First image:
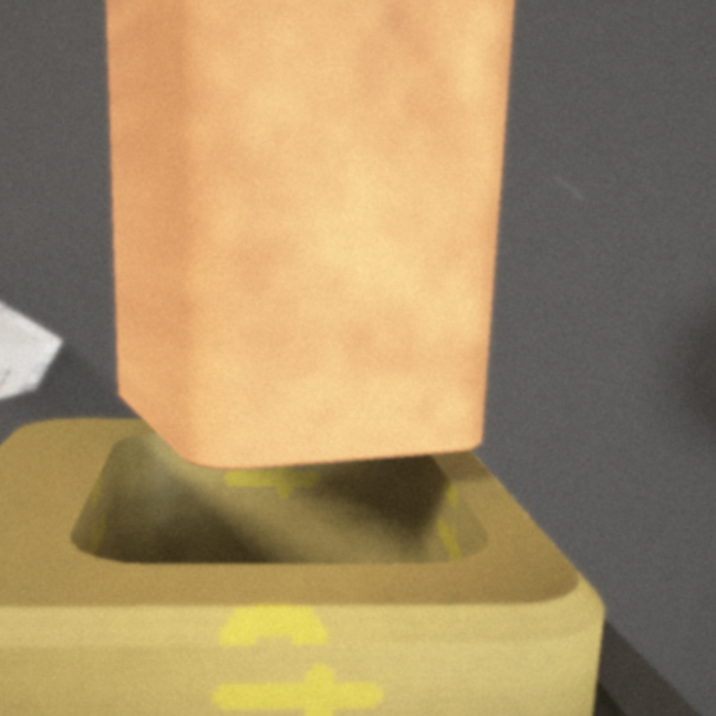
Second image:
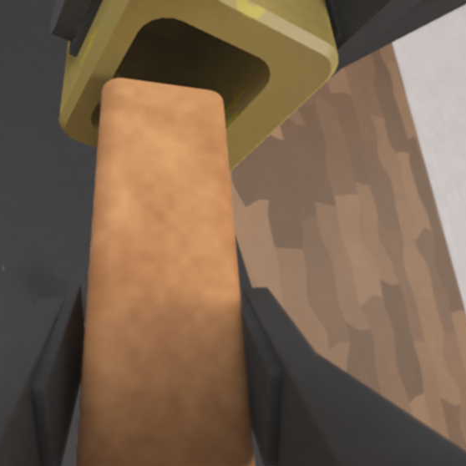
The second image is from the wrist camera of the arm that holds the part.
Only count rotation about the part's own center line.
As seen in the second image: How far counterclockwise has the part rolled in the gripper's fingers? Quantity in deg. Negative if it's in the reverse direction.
-10

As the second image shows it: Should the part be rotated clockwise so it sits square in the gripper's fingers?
no

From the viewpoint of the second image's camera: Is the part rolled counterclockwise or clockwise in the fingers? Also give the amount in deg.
10° clockwise
